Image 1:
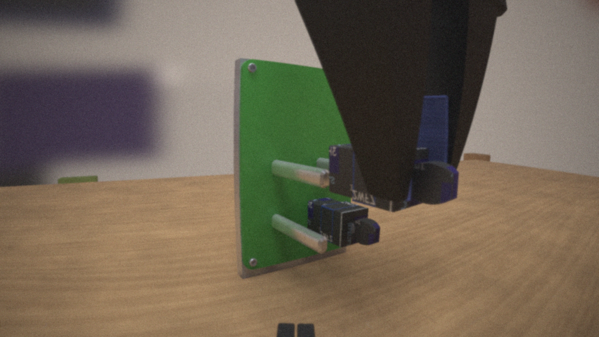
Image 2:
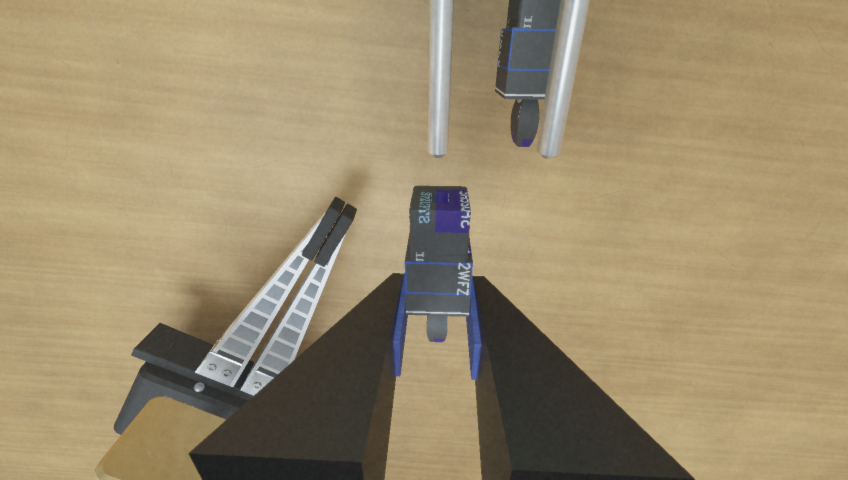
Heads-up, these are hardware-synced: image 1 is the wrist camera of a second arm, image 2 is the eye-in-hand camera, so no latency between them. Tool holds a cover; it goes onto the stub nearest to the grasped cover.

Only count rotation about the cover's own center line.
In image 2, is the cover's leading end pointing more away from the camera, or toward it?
toward
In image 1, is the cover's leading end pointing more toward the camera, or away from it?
away
